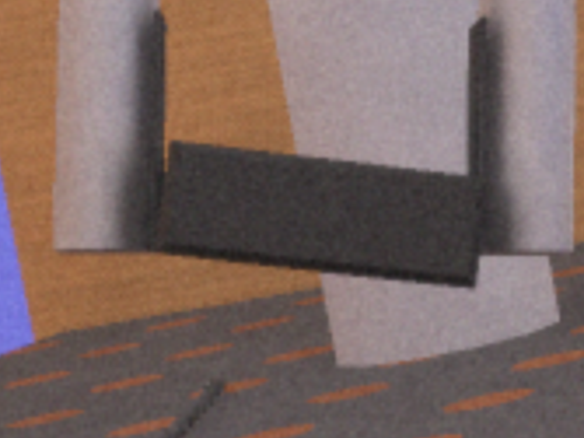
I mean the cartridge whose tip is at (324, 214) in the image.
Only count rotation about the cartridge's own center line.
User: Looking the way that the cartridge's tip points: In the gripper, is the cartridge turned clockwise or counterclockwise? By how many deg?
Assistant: counterclockwise, 6 degrees
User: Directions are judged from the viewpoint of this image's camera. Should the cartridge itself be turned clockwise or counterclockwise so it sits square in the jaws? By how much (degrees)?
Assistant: counterclockwise, 6 degrees
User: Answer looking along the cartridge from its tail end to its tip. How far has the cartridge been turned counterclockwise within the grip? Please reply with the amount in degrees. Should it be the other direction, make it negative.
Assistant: 6
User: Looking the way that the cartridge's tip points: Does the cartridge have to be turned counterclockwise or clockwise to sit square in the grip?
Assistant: clockwise
